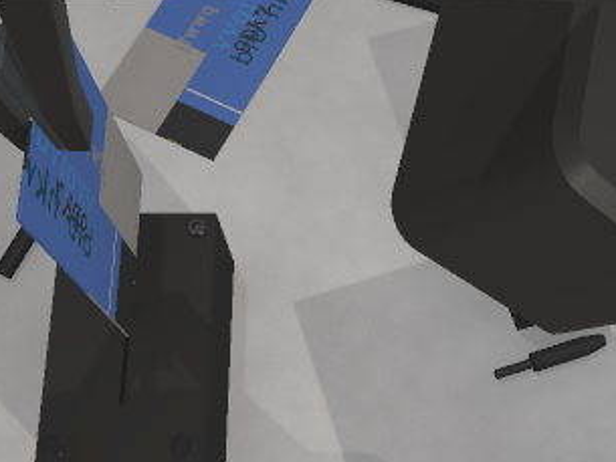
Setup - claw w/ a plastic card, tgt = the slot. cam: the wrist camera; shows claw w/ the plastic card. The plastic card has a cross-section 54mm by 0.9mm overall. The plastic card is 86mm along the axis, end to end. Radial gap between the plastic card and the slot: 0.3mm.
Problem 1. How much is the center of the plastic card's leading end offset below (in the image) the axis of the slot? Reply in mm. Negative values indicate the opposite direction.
-20.4
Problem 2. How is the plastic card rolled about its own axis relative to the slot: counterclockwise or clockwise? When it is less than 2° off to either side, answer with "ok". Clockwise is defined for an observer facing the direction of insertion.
ok
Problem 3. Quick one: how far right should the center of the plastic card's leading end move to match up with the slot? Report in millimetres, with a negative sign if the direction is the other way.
-0.4
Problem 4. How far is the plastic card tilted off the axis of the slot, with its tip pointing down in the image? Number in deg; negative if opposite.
0
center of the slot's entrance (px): [128, 315]
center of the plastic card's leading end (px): [135, 252]
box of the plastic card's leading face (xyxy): [127, 178, 142, 332]
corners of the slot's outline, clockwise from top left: [132, 234], [137, 234], [124, 402], [118, 402]
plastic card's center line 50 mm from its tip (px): [85, 179]
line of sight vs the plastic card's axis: 26°
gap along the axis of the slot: 0.2 mm
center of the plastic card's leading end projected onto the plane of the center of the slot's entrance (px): [135, 253]
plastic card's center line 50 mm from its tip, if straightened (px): [85, 179]
